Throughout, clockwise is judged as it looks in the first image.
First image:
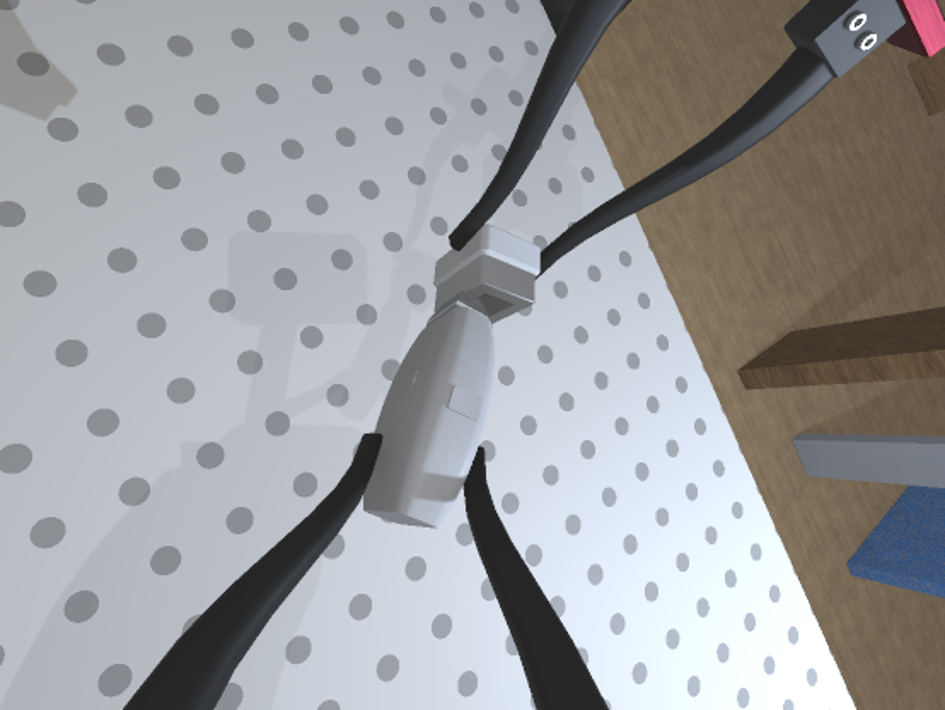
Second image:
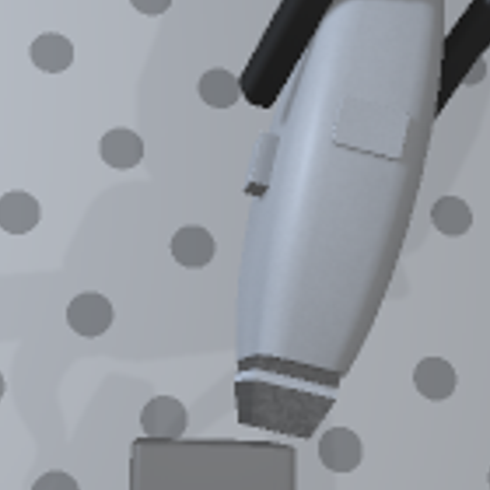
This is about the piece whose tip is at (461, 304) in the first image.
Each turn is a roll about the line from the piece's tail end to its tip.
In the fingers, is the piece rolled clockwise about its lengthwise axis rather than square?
Yes
